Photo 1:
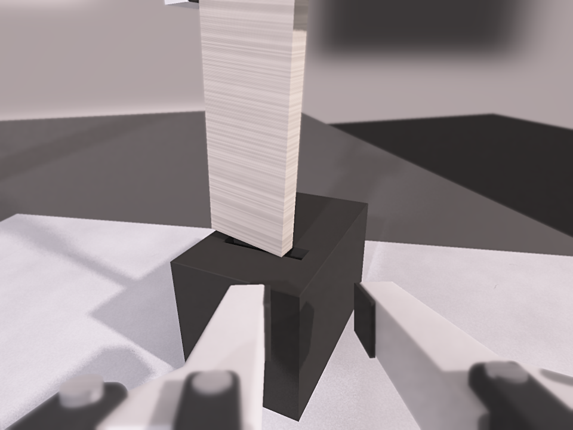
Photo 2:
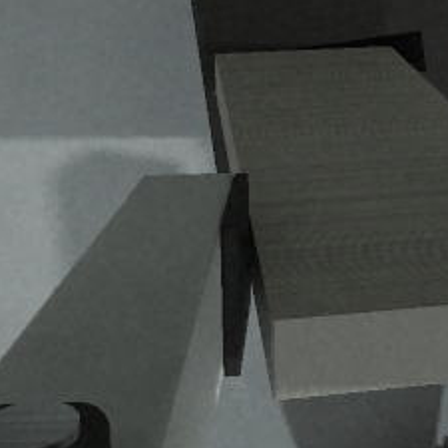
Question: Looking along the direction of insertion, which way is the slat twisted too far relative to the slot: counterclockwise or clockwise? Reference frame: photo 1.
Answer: clockwise
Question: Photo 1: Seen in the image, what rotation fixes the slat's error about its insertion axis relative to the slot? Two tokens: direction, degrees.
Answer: anticlockwise 7
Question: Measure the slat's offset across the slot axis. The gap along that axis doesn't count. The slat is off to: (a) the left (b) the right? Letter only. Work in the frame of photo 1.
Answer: a
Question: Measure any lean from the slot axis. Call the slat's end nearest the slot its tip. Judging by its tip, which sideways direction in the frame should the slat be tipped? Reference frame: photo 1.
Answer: Right
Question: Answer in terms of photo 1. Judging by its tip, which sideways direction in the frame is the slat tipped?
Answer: Left
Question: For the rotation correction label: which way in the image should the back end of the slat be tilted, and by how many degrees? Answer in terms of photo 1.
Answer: Left, 3°
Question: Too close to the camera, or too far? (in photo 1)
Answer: Too far.
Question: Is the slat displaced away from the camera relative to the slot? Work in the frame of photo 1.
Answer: Yes
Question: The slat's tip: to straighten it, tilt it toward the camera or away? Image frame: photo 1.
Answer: Toward, by 6°.
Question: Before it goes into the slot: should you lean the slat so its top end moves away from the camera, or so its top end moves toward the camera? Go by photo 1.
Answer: away
